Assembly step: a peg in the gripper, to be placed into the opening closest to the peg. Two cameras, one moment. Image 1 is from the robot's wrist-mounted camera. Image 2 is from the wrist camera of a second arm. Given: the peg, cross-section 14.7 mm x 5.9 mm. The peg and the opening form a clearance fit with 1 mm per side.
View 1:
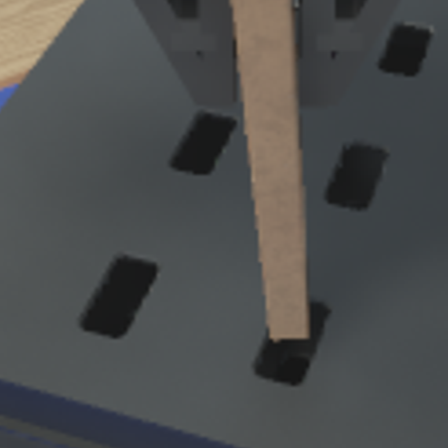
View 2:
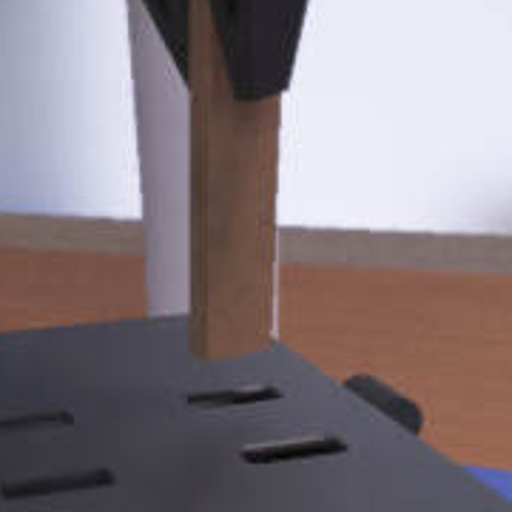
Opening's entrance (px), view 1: [293, 337]
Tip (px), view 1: [288, 298]
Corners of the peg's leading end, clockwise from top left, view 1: [269, 261], [307, 260], [309, 338], [269, 339]
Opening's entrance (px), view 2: [233, 396]
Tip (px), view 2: [230, 350]
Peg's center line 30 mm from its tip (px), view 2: [234, 167]
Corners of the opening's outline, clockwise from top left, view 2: [183, 396], [268, 385], [283, 397], [196, 408]
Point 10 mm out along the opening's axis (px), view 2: [232, 341]
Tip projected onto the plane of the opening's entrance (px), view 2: [231, 398]
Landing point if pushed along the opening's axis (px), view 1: [289, 332]
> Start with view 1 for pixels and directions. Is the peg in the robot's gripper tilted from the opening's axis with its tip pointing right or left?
Right
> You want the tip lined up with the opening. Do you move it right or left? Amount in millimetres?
Right, 0.6 mm
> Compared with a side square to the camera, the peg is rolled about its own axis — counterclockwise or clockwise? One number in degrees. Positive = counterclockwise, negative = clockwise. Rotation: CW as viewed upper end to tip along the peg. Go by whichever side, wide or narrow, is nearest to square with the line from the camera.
-3
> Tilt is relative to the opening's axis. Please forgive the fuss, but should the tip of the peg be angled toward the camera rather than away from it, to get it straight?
Yes
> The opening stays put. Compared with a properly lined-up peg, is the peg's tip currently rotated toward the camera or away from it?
The tip is rotated 2° away from the camera.
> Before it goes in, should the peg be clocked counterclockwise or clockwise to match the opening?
clockwise
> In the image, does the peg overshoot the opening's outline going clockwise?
No.
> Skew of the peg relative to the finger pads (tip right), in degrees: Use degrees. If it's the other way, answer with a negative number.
4
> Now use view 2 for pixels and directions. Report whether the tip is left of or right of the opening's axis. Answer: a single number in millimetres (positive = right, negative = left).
-0.3
